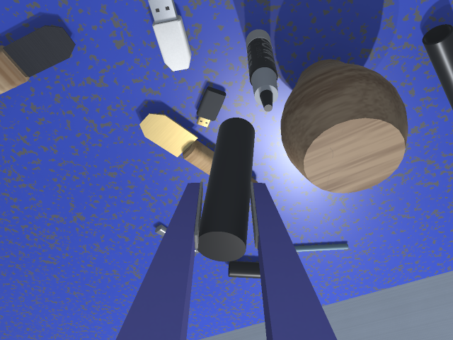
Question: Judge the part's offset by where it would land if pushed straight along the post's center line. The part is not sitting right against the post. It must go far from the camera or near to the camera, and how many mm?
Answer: Near to the camera, by 3.3 mm.

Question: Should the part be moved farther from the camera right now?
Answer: No

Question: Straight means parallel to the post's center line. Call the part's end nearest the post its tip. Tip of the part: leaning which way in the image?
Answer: Right

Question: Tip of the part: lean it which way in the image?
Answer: Left

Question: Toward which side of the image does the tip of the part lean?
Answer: Right

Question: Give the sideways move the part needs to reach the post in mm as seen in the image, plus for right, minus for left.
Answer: +14.0 mm

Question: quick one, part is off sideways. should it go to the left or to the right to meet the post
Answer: to the right

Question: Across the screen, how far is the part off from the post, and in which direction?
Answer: 14.0 mm to the left
